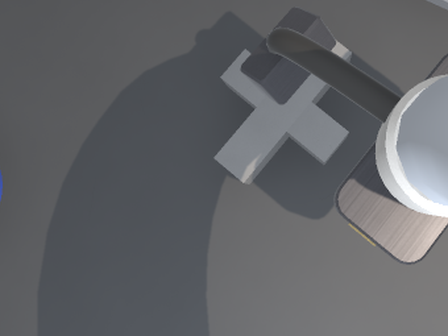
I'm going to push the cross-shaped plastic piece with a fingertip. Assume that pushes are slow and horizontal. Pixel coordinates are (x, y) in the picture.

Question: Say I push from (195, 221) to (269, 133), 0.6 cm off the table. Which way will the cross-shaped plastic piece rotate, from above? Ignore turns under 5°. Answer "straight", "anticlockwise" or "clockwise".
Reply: straight
